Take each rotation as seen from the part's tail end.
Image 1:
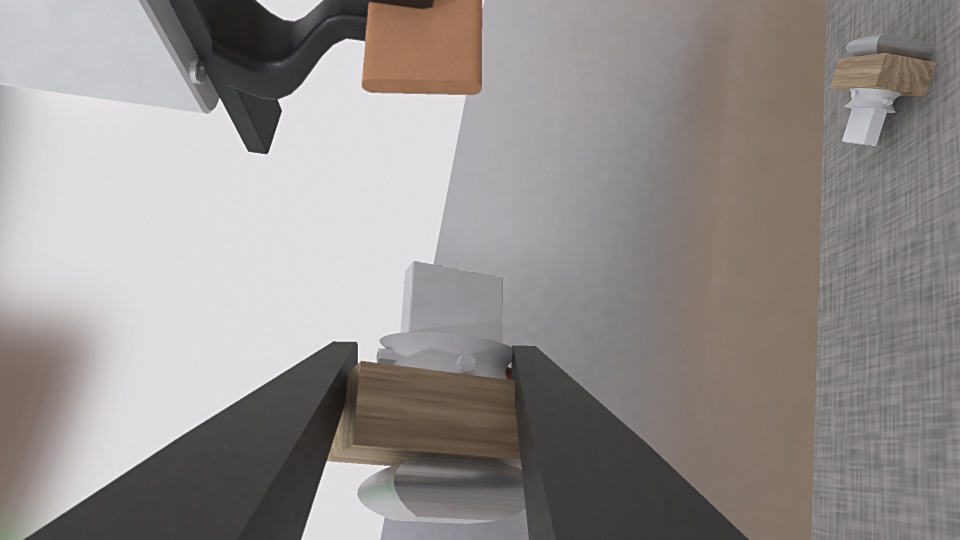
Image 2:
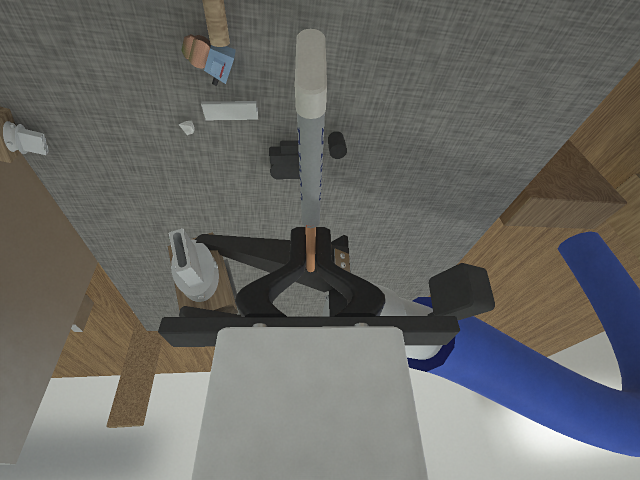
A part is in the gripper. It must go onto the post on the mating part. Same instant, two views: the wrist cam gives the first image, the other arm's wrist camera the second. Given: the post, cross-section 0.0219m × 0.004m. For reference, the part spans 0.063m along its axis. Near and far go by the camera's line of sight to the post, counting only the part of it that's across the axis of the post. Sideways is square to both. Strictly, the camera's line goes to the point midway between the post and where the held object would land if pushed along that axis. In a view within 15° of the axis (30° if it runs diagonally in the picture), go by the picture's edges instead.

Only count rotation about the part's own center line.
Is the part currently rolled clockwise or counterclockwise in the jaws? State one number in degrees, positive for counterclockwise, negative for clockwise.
-21

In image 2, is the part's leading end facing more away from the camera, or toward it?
toward
